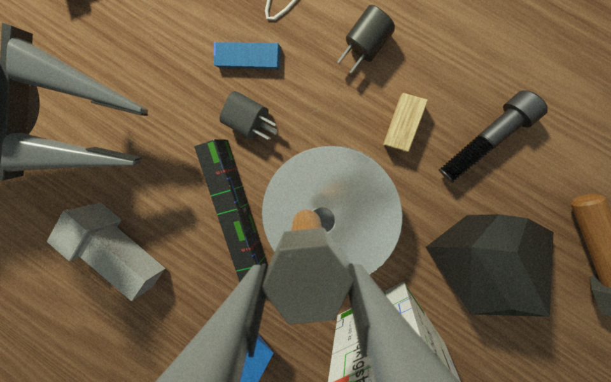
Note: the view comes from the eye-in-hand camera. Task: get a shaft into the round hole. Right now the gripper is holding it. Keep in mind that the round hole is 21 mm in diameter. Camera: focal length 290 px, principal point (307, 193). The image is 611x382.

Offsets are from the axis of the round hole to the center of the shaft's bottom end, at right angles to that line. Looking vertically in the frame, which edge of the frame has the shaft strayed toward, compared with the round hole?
The top edge
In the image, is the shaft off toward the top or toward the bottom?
Top
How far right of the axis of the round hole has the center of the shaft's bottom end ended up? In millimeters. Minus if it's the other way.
-6
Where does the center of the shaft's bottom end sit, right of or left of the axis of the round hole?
left
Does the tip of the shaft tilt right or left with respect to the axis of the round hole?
left
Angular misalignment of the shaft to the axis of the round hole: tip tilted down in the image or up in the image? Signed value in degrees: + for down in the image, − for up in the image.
1
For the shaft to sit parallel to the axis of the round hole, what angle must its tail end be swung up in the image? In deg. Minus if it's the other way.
-1
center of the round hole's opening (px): (321, 221)
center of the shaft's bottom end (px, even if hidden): (306, 222)
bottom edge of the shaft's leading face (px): (306, 233)
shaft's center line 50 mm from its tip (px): (307, 247)
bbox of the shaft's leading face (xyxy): [295, 211, 317, 233]
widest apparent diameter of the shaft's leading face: 22 px
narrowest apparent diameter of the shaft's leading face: 21 px
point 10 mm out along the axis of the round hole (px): (319, 224)
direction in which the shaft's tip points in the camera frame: [-0.01, -0.16, 0.99]
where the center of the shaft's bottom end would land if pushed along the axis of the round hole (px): (314, 212)
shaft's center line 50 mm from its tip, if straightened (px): (288, 247)
